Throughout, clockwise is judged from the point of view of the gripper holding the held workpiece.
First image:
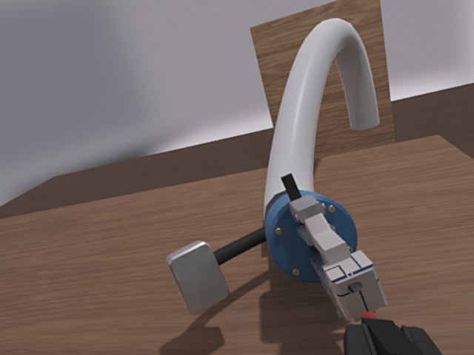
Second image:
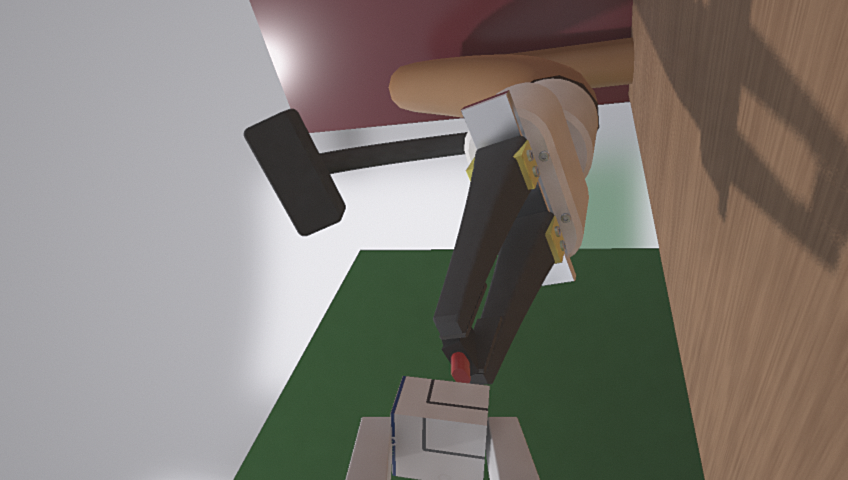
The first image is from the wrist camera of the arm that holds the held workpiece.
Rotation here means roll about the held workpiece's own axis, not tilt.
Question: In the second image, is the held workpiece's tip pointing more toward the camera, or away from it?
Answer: Toward
